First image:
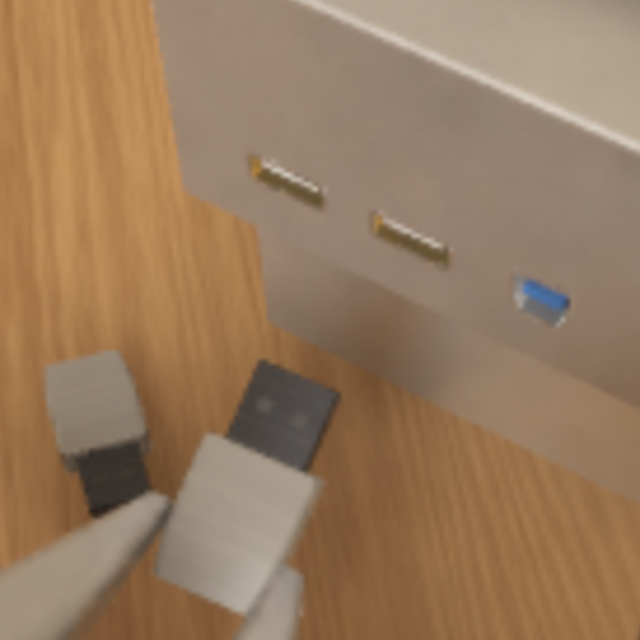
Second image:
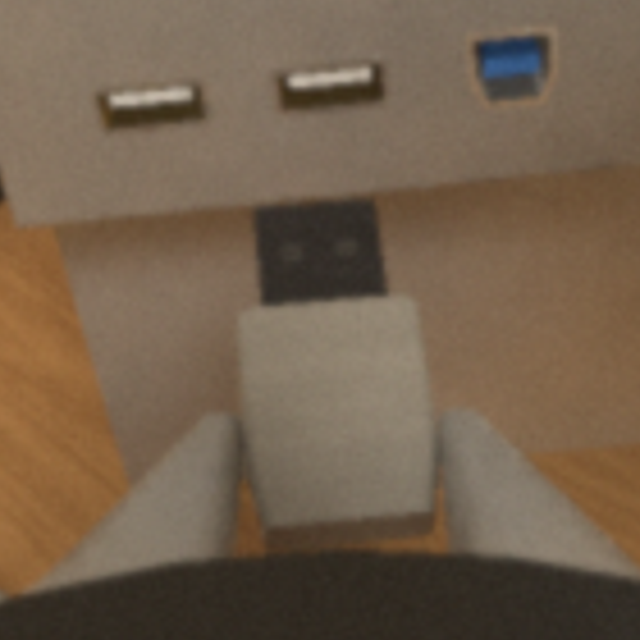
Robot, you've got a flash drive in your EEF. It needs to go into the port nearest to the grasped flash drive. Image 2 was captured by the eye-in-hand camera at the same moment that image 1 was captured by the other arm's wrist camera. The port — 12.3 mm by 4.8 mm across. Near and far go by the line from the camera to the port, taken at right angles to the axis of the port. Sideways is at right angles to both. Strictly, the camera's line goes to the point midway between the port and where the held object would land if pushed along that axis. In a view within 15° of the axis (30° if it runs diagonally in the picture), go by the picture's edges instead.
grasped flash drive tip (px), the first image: (301, 376)
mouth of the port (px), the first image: (411, 241)
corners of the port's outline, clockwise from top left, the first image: (374, 213), (448, 248), (447, 268), (375, 234)
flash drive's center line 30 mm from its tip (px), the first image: (214, 575)
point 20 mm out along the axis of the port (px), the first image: (341, 339)
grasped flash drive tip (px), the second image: (313, 213)
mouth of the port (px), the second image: (330, 88)
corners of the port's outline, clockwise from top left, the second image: (276, 75), (380, 64), (384, 100), (282, 111)
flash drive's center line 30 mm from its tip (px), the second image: (346, 500)
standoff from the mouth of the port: 28 mm
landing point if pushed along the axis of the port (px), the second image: (318, 85)
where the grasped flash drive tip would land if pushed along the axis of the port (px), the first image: (403, 235)

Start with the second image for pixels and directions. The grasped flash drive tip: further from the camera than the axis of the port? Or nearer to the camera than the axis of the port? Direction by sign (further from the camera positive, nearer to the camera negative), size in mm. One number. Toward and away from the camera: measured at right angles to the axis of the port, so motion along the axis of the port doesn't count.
0

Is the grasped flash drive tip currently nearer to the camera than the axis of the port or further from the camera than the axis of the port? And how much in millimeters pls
0 mm

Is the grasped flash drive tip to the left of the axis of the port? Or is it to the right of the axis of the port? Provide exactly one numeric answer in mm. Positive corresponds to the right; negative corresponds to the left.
-1

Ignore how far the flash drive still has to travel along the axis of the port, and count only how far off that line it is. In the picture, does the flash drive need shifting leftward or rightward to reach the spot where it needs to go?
It needs shifting rightward.

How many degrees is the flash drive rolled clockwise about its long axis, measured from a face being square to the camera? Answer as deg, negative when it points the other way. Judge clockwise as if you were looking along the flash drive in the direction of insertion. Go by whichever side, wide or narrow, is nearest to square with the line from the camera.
3

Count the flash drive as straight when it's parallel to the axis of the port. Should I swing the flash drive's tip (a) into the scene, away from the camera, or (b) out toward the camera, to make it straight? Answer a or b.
a

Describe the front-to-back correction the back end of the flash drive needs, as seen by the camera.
Leaning toward the camera

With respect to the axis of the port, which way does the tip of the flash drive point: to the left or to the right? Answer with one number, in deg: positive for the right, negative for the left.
-7

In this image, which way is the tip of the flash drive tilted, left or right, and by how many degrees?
Left, 7 degrees
